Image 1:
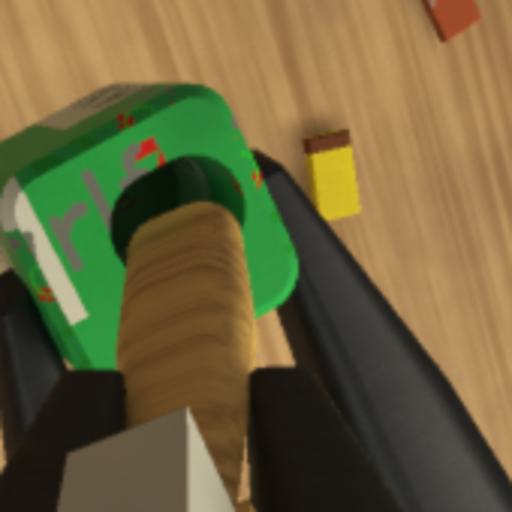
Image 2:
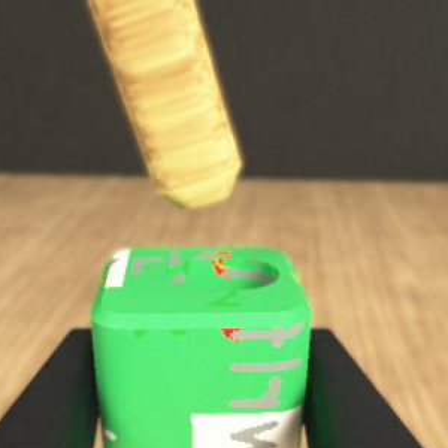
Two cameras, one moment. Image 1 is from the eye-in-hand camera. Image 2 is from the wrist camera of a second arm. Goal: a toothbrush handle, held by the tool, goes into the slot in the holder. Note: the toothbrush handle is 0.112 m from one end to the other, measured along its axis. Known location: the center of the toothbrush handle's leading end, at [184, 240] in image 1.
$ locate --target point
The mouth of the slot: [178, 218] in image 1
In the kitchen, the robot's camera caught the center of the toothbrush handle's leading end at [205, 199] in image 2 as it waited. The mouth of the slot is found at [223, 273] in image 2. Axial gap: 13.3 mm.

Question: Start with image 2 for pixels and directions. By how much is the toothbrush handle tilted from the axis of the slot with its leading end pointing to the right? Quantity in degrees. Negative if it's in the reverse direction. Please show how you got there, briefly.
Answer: Leading end at [205, 199]
20 mm back along its center line: [165, 79]
If it were straight, that would be at [204, 72]
The difference has a component of 38.9 px to the left
At about 6.43 px/mm, that's 38.9 / 6.43 = 6.0 mm
Its tail end leans asin(6.0 / 20) = 17° that way, so its leading end points to the right
Final answer: 17
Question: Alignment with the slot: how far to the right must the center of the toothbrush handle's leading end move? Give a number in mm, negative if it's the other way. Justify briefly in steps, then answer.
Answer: Leading end at [205, 199], slot at [223, 273]
Gap along the axis ≈ 13.3 mm
Pushed straight in, it lands at [205, 273]
Its miss has a component of 17.7 px to the left
Scale that way ≈ 5.6 px/mm
Offset = 17.7 / 5.6 = 3.2 mm
Final answer: 3.2
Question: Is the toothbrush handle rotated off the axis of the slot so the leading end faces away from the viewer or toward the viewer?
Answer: away
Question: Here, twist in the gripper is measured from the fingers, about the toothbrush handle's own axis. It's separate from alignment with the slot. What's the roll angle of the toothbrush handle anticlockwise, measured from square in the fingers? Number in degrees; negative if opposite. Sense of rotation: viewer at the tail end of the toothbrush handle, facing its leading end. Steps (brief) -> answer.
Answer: Across its leading end, its midline runs from [180, 207] to [230, 191]
Square in the fingers, that would run from [182, 204] to [228, 195]
So it's rolled about 22° anticlockwise
Final answer: 22
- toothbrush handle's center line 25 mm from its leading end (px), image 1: [185, 297]
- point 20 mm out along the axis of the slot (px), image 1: [220, 233]
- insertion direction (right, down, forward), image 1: [-0.27, -0.25, 0.93]
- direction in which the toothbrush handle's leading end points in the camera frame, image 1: [-0.01, -0.40, 0.91]
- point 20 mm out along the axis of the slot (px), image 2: [224, 159]
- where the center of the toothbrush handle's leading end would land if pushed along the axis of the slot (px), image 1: [159, 230]
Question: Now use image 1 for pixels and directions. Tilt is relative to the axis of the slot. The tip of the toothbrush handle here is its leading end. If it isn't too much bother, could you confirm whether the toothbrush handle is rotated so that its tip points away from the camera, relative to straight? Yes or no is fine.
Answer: Yes
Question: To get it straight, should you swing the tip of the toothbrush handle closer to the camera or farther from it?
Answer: closer
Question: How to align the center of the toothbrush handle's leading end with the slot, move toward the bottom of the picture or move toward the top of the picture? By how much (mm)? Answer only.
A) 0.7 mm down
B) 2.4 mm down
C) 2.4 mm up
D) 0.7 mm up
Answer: C
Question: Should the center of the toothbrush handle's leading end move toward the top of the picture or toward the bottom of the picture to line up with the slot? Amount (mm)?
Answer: 2.4 mm up
